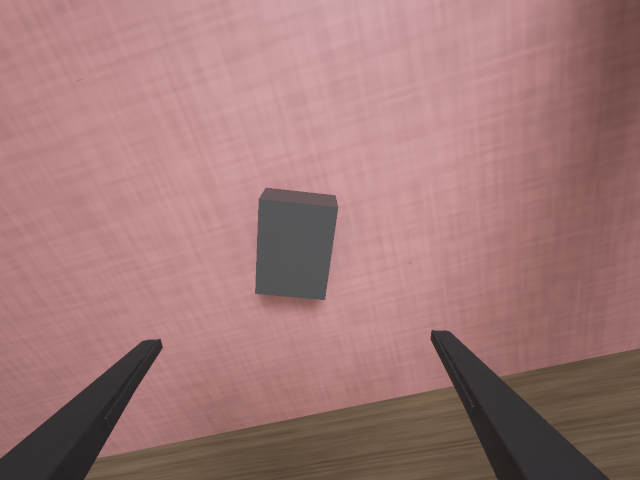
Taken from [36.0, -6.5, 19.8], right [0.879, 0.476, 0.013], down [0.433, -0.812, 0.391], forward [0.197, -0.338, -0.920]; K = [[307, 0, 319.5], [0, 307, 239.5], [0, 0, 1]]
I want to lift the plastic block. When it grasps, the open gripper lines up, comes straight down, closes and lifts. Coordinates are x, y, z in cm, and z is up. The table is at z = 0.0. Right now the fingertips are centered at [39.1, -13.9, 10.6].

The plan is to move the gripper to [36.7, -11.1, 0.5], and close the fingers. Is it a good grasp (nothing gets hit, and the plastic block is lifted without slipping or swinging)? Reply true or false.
false

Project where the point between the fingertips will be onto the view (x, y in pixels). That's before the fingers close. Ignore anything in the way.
[291, 185]

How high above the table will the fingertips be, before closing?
0.5 cm

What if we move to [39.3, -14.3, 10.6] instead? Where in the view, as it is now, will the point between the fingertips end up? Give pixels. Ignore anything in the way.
[294, 347]

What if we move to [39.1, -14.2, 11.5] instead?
[290, 364]
